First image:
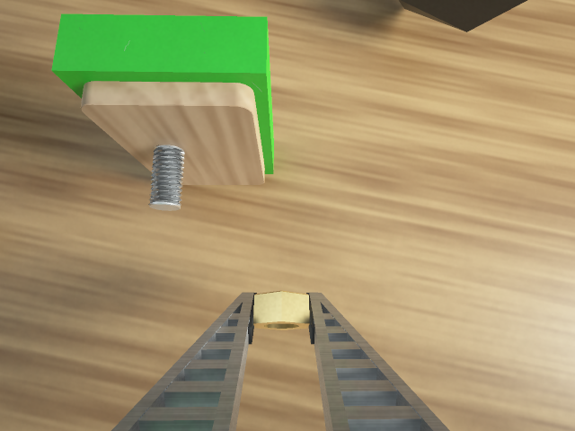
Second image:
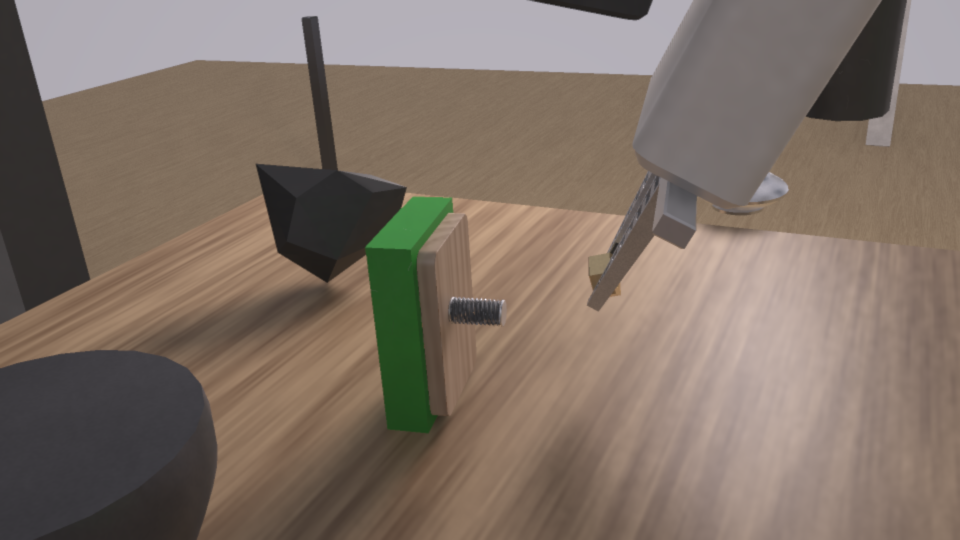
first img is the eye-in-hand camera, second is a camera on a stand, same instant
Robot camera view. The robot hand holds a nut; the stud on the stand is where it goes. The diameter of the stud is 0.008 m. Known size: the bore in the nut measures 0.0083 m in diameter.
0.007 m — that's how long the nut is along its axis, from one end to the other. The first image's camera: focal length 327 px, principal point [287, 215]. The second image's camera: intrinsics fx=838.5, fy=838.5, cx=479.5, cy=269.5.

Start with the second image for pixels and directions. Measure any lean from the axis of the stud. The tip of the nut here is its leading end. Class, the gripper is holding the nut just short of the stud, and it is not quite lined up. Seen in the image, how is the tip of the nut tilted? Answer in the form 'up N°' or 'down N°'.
down 13°
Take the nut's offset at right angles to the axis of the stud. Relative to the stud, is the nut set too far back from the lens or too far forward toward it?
Too far back from the lens, 27.4 mm.
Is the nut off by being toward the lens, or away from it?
Away from the lens, 27.4 mm.
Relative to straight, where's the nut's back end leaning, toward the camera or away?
It's leaning toward the camera.
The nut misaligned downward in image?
No
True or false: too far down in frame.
False
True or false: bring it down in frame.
True
